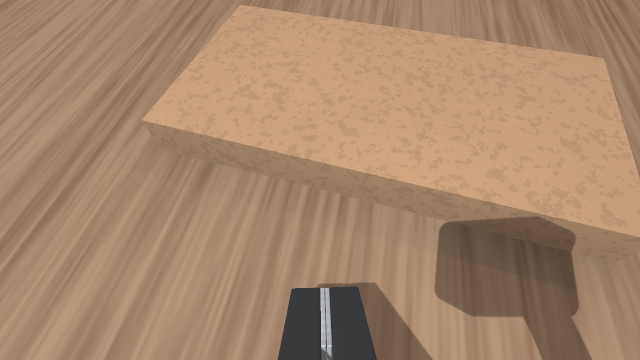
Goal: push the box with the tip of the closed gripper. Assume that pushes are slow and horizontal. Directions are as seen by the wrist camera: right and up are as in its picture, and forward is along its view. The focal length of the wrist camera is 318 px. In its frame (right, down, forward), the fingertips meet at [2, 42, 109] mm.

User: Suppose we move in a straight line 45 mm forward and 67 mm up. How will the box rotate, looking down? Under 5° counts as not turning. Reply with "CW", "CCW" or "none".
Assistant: CW
